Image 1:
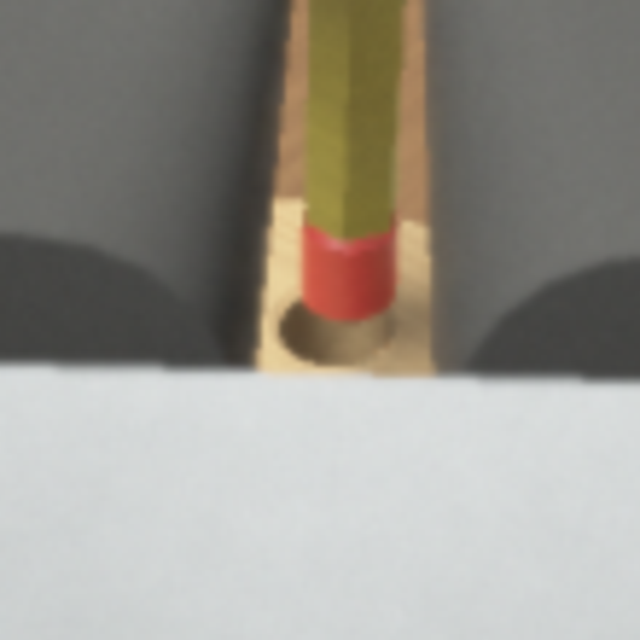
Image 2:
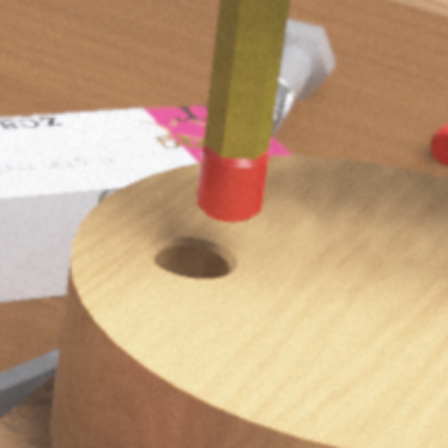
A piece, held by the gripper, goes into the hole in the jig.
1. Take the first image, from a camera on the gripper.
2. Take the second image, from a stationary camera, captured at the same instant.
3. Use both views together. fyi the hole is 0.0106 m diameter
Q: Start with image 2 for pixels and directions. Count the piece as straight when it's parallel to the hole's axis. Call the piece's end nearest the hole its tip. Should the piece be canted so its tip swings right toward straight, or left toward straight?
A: Left

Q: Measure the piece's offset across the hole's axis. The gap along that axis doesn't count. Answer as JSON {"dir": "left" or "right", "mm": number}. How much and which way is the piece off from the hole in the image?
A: {"dir": "right", "mm": 4}

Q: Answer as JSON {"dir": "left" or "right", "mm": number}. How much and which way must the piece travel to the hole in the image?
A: {"dir": "left", "mm": 4}

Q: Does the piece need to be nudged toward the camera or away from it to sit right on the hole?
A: Toward it

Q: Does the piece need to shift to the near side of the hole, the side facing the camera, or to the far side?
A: near

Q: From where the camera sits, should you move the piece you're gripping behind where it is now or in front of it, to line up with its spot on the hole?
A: In front
